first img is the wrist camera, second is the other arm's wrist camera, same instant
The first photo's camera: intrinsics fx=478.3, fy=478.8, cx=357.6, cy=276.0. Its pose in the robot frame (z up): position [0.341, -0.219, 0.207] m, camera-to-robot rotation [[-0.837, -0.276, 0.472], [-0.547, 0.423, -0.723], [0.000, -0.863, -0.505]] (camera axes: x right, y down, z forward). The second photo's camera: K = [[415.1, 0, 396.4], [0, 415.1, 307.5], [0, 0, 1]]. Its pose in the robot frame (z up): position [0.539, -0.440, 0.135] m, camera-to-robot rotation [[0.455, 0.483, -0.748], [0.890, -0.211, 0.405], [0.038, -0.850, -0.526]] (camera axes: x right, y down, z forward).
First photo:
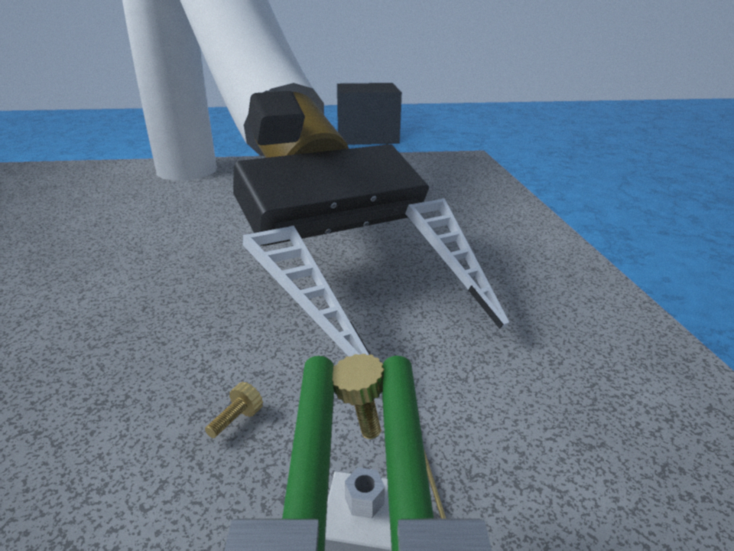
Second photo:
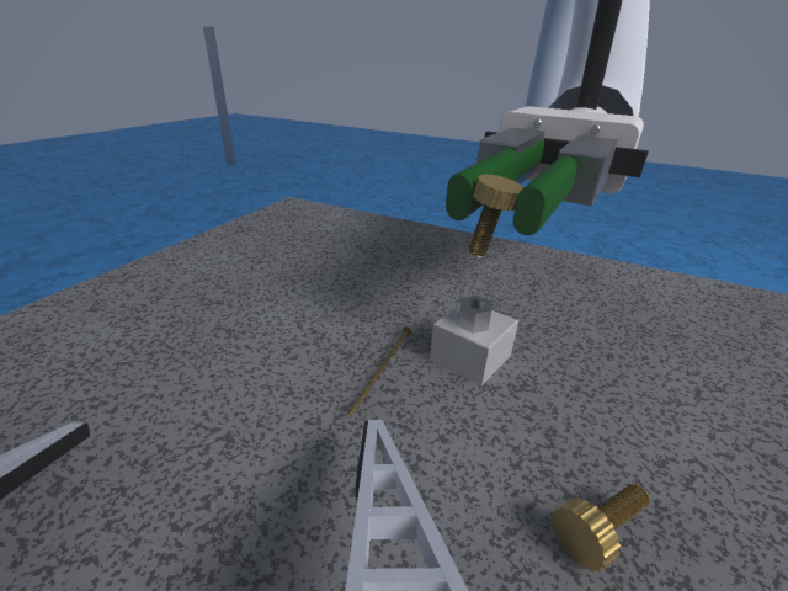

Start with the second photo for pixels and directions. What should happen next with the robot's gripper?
Tilt the held fastener's top 10° left and 2° farther from the camera, pivoting on its tip. Move the held fastener 3.3 mm right and 2.5 mm farther from the camera. Then slide it straight in.
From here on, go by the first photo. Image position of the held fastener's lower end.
(371, 431)
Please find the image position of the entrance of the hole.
(364, 483)
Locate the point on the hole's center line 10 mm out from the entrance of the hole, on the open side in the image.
(364, 467)
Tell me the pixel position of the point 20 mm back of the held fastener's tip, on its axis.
(362, 394)
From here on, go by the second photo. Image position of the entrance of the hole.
(476, 304)
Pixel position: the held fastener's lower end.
(476, 253)
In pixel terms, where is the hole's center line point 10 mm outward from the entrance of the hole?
(479, 285)
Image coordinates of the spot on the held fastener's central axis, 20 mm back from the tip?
(491, 210)
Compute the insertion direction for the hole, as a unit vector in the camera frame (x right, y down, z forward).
[-0.04, 0.85, 0.53]
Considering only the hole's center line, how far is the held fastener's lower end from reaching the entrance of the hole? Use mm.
27.0 mm
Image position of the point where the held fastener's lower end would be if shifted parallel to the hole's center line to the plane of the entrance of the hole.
(468, 305)
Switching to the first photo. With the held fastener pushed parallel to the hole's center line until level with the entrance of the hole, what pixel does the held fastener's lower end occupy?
(370, 476)
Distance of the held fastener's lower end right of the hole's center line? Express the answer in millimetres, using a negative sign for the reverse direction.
2.3
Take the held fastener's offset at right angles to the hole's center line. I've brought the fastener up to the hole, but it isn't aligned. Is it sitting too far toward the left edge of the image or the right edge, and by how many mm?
The right edge, 2.3 mm
